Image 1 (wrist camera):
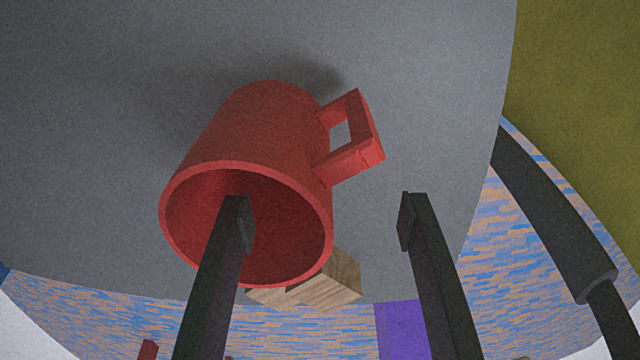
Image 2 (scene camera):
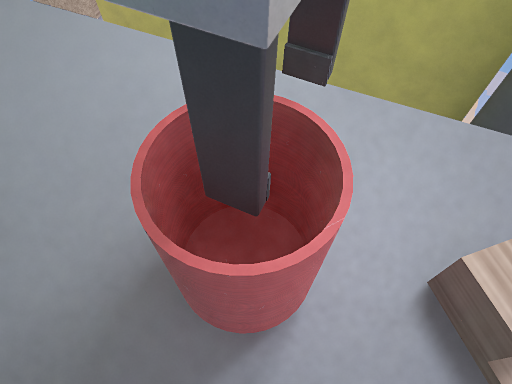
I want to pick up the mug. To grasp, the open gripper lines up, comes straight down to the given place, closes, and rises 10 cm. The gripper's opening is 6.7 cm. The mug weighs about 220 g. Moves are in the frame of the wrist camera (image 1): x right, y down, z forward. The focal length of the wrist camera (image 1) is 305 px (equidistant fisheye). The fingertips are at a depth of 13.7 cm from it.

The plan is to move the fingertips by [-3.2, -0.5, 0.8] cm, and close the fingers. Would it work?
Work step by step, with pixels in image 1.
Open fingertips: [196, 199] and [329, 198]
Their height above the table: 6.8 cm
Way in: a finger hits the mug at [331, 246].
Answer: No

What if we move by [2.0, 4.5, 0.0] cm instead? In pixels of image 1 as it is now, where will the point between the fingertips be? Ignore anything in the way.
[366, 303]

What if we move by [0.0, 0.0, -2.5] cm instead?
[327, 218]

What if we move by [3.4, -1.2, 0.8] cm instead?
[395, 184]

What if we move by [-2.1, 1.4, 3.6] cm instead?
[288, 229]
